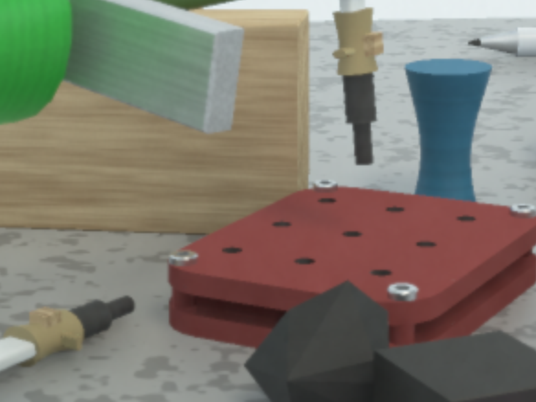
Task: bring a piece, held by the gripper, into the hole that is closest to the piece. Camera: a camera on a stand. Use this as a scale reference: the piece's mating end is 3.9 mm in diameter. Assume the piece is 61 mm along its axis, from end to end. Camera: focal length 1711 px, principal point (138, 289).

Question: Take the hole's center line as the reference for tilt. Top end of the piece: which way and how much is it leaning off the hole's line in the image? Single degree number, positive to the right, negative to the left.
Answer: -5.1°
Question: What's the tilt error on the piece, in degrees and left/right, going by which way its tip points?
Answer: 5.1° right
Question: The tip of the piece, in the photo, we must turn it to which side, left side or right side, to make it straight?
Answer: left
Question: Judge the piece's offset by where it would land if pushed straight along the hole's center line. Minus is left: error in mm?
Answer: 2 mm
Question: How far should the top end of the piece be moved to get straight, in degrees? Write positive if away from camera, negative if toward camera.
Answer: -4.7°
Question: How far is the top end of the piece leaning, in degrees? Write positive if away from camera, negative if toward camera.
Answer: +4.7°
